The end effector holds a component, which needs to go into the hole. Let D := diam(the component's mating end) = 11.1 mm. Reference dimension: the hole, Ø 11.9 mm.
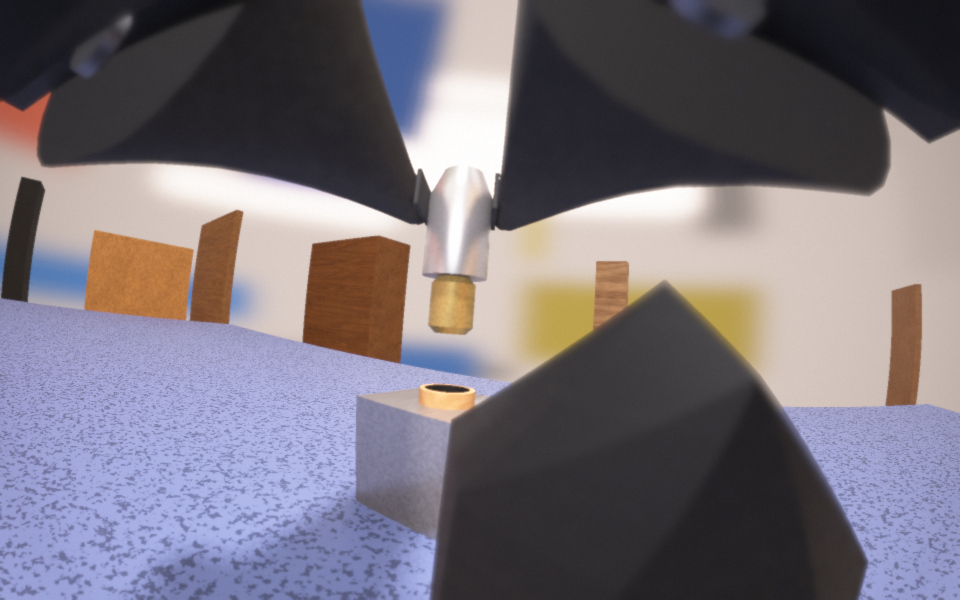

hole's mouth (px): (447, 388)
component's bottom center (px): (449, 333)
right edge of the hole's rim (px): (470, 390)
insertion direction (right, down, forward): [-0.07, 0.99, -0.09]
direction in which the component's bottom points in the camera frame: [-0.07, 0.99, -0.09]
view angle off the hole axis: 80 deg
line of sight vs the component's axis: 88 deg
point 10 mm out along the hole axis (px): (450, 350)
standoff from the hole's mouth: 14.3 mm
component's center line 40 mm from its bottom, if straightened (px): (463, 180)
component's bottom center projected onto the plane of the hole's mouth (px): (445, 390)
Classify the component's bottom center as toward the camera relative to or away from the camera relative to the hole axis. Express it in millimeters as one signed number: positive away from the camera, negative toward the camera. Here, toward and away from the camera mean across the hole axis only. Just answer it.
-2.2
